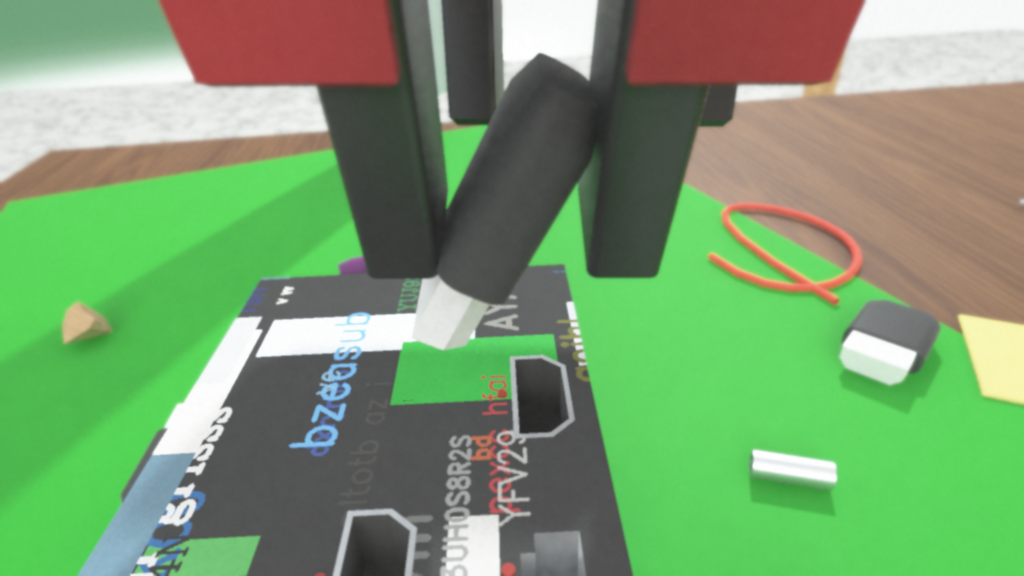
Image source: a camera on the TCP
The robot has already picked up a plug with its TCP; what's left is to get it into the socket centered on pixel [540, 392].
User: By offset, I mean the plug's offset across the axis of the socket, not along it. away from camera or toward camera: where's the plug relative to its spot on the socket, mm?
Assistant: toward camera, 2.2 mm
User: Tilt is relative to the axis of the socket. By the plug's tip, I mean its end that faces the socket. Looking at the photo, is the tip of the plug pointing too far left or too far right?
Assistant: It's pointing too far left.
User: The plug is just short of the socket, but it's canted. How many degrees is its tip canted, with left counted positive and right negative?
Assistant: +29°
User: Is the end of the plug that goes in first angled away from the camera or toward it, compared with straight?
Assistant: away
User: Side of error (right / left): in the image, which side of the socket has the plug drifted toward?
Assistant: Left
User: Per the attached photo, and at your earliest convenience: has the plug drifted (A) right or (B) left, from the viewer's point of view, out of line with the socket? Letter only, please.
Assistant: B
